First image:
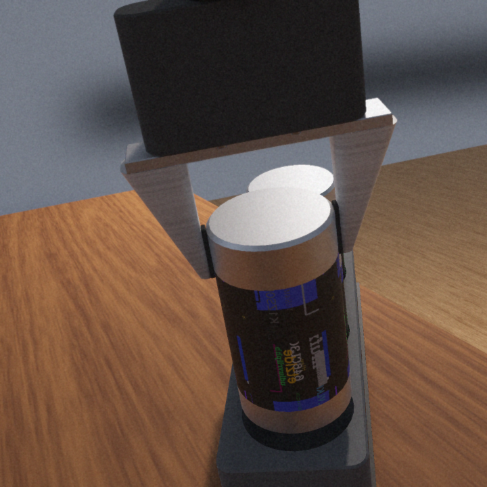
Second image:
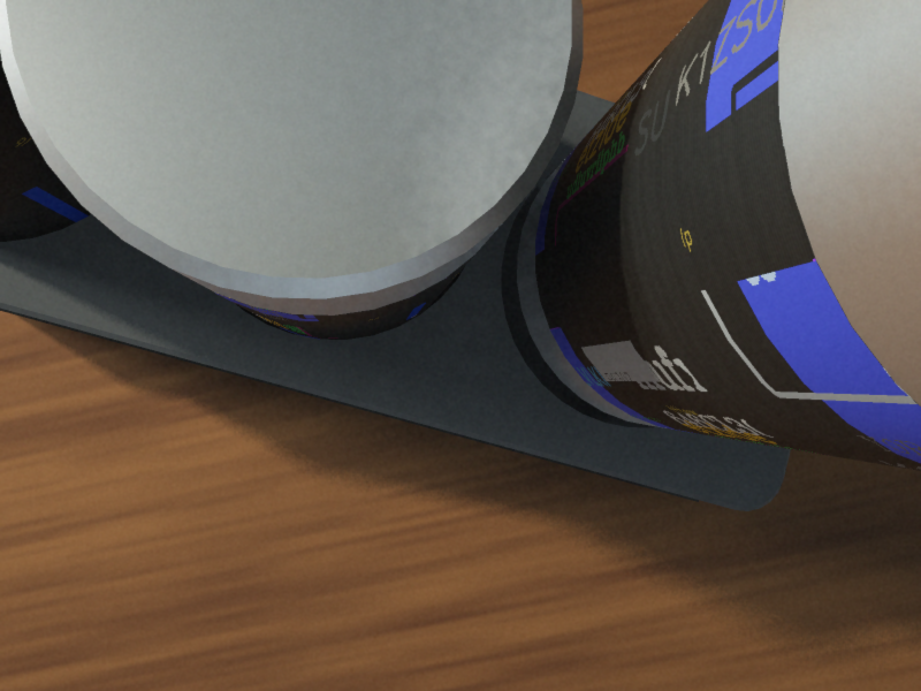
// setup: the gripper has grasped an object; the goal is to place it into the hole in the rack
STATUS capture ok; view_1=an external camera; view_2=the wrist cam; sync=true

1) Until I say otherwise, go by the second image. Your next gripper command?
It's lined up and straight, so guide it straight in.
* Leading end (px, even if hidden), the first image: (295, 395)
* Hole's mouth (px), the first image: (297, 408)
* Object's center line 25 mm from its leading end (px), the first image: (290, 361)
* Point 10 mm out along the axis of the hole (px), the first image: (295, 395)
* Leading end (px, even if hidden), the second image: (661, 275)
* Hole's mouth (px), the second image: (642, 283)
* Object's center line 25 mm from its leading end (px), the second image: (719, 255)
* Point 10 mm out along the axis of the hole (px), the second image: (660, 277)
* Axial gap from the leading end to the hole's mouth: 10.5 mm
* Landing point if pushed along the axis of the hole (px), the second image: (642, 281)
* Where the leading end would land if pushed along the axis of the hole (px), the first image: (298, 408)
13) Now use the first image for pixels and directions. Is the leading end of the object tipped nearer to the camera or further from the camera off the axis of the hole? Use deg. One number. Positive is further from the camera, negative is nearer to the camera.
0
